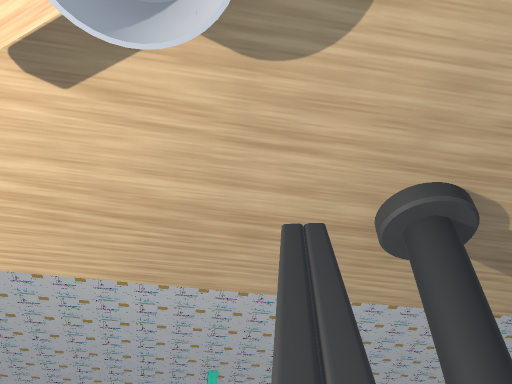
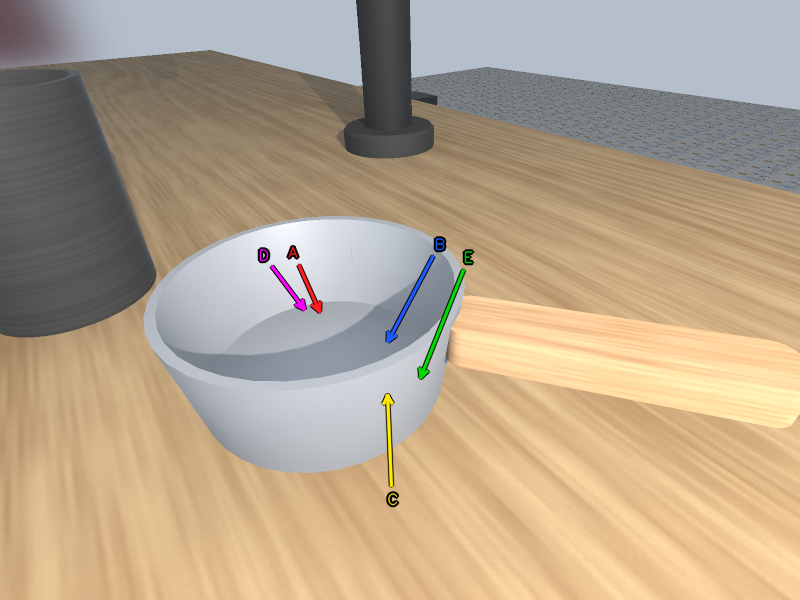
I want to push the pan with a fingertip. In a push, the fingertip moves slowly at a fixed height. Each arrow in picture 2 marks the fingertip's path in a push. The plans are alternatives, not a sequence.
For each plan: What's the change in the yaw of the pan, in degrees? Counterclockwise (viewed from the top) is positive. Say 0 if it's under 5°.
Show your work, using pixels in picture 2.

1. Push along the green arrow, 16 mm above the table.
Center of mass: (339, 342)
Path: (463, 270) to (420, 377)
Looking along the push, its line passes 35 mm left of the center of mass.
Pushing on the left turns it clockwise.
Answer: -34

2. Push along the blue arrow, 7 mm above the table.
Center of mass: (339, 342)
Path: (432, 256) to (388, 340)
Looking along the push, its line passes 14 mm left of the center of mass.
Pushing on the left turns it clockwise.
Answer: -9
